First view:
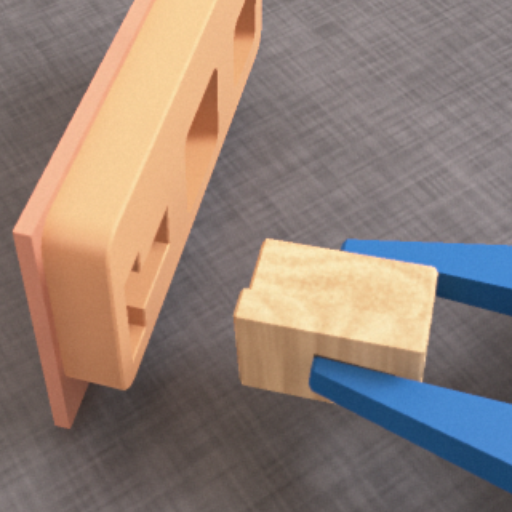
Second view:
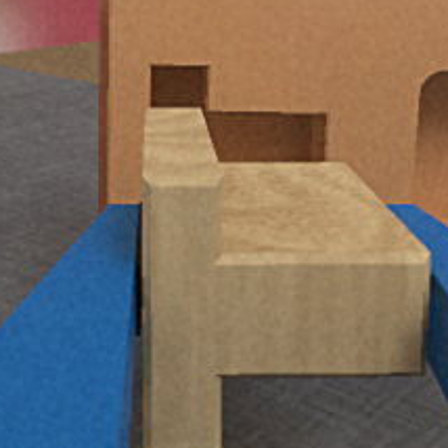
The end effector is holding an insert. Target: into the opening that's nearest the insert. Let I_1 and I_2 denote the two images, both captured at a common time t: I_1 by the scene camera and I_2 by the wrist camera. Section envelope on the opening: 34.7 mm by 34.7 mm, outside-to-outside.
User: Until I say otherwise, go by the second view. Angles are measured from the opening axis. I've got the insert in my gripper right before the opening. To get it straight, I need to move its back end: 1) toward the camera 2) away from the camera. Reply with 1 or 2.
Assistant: 2
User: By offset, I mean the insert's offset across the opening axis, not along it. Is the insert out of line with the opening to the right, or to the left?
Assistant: left
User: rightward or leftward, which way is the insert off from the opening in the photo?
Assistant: leftward
